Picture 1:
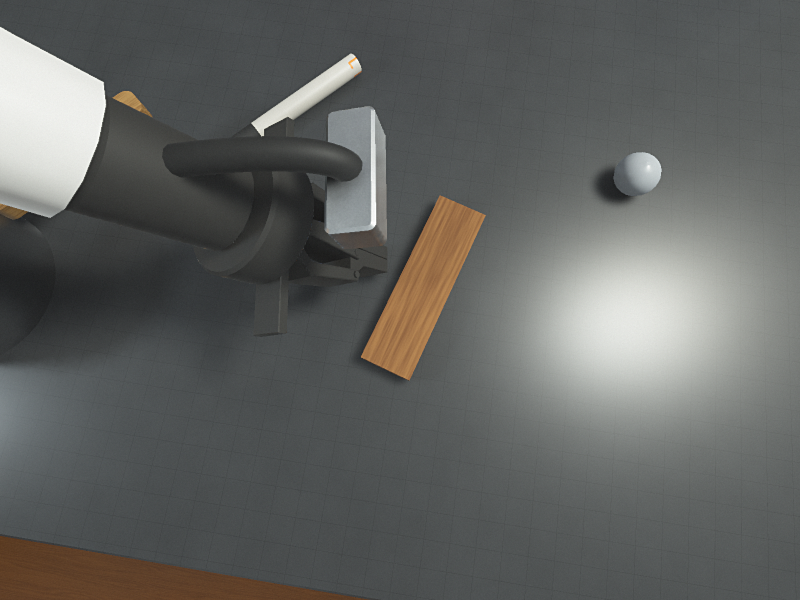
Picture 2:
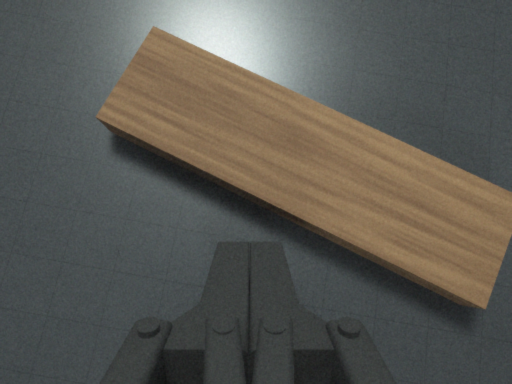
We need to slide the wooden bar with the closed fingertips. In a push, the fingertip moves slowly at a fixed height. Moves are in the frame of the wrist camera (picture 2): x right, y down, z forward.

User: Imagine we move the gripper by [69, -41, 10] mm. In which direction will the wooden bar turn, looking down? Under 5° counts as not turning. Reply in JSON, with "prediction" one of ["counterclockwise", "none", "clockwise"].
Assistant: {"prediction": "counterclockwise"}

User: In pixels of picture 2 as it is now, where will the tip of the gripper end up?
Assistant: [453, 146]

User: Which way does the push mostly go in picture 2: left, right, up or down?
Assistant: right

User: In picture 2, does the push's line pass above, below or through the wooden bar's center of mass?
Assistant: Below it

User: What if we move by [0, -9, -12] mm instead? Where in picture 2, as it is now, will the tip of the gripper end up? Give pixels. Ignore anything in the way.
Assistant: [248, 251]

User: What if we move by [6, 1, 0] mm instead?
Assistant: [267, 277]
